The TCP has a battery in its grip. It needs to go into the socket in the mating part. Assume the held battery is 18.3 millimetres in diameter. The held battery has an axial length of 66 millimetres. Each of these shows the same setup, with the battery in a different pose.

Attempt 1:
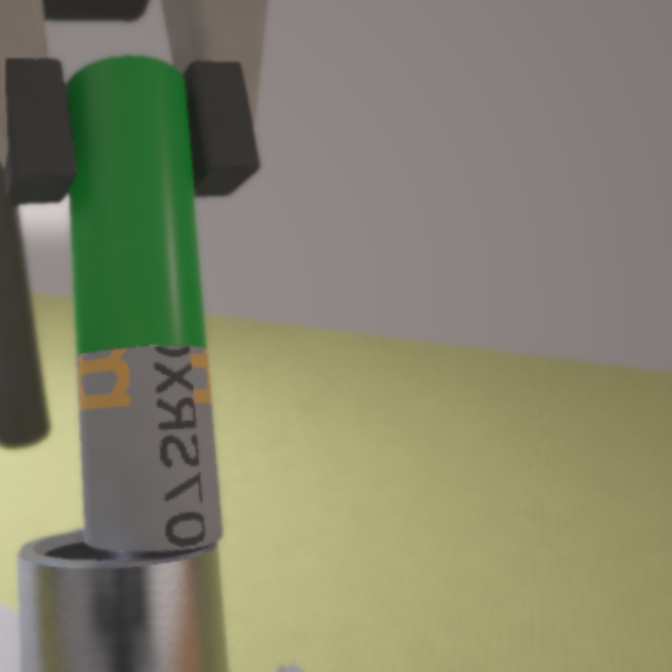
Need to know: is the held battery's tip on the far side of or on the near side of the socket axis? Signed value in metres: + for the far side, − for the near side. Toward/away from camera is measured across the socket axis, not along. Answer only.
-0.0005
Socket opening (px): (117, 541)
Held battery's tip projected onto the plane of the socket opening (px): (153, 540)

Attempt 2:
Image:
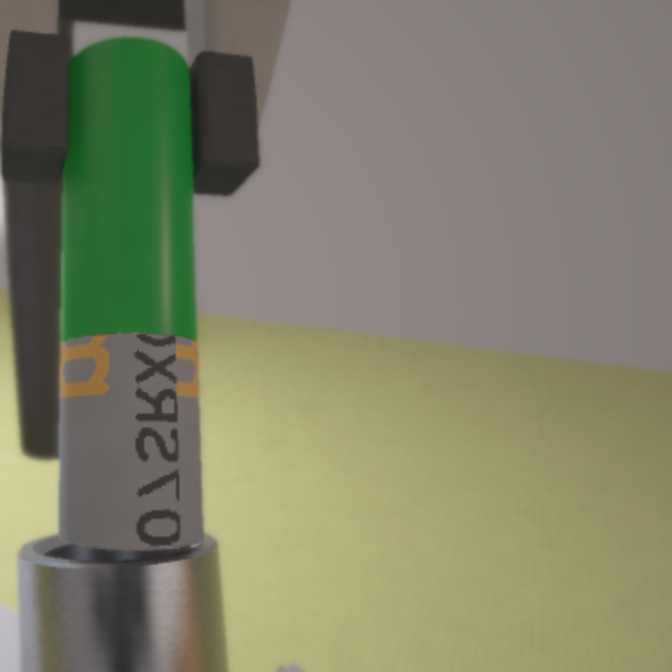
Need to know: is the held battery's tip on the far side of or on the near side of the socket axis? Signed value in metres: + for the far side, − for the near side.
-0.0049
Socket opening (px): (117, 541)
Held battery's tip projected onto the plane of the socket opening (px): (131, 548)

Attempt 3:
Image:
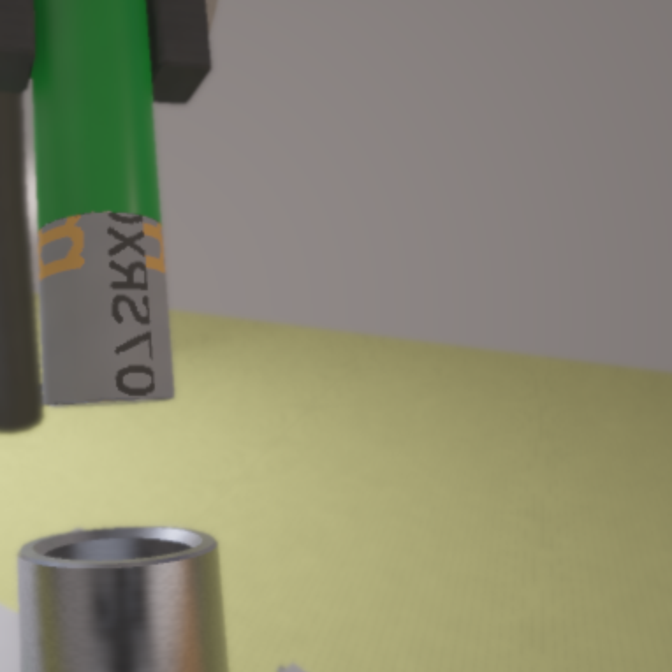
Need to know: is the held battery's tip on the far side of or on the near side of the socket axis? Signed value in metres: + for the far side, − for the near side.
0.0000
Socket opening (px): (117, 541)
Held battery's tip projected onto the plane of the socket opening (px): (117, 541)

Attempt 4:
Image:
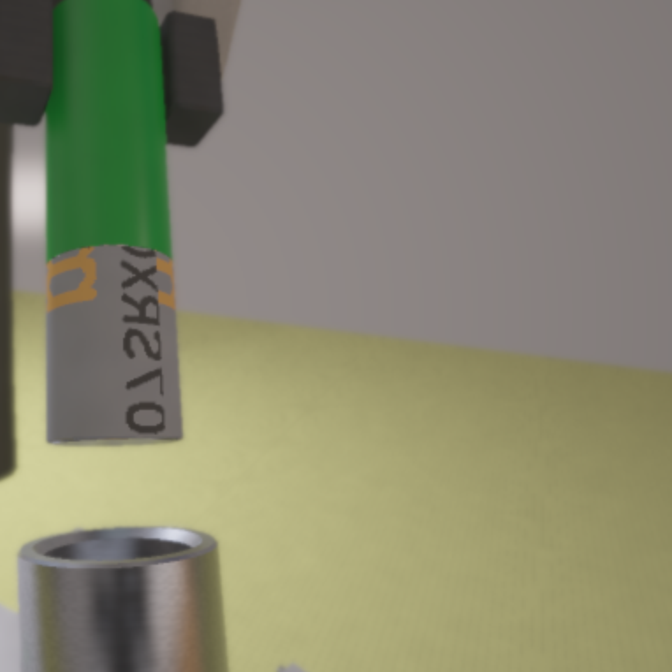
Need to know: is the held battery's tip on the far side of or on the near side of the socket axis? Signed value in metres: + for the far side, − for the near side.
-0.0025
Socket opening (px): (117, 541)
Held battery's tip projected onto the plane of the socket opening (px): (120, 545)

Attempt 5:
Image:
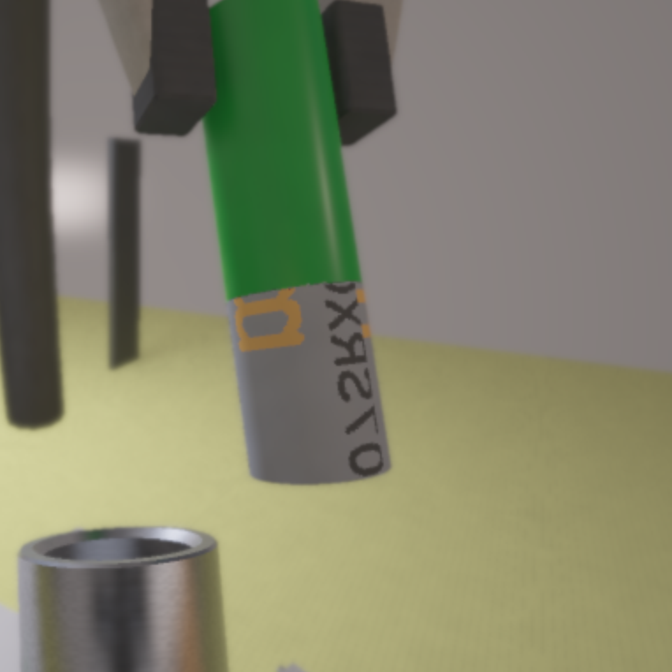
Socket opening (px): (117, 541)
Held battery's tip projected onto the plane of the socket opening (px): (325, 530)

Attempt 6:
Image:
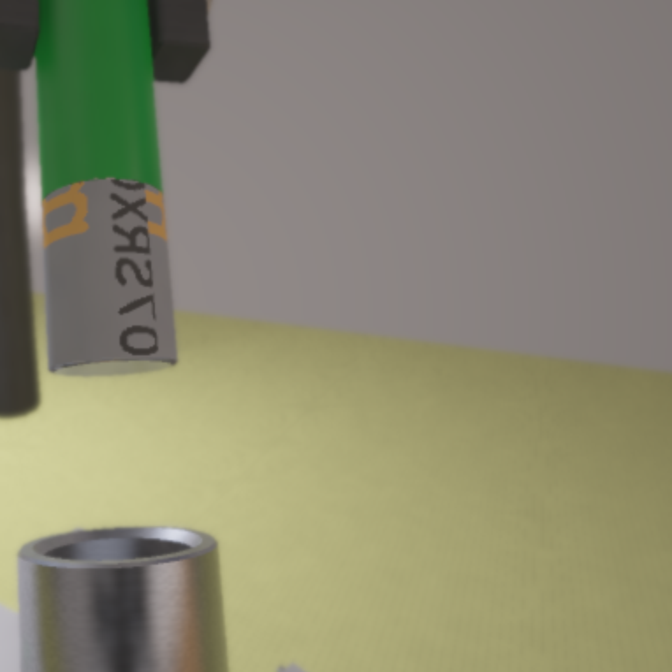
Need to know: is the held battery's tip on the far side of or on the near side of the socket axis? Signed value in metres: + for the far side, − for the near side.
0.0002
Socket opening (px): (117, 541)
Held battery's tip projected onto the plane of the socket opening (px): (122, 541)

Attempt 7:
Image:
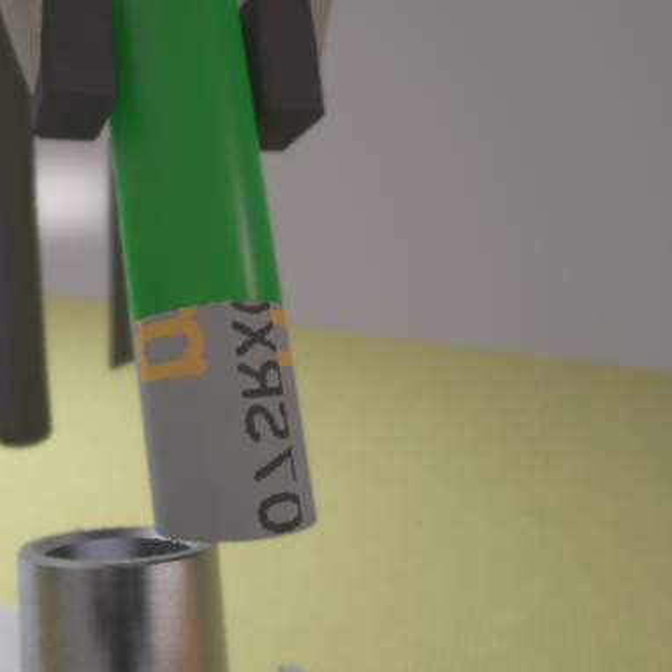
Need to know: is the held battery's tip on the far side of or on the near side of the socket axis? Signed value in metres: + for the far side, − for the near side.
-0.0106
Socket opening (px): (117, 541)
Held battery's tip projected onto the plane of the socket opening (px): (236, 555)
